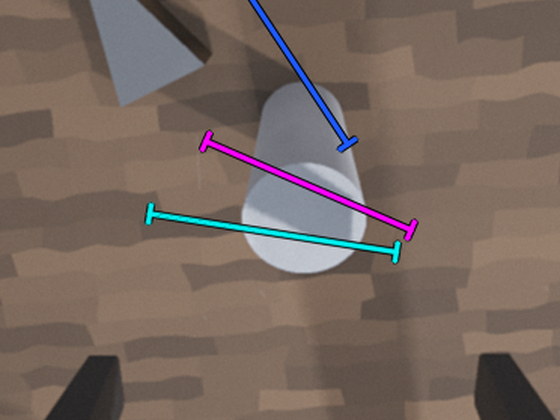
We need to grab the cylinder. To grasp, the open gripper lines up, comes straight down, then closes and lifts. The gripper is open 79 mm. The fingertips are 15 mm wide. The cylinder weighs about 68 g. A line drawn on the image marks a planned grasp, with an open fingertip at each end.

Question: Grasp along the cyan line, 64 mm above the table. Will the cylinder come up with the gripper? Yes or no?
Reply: No
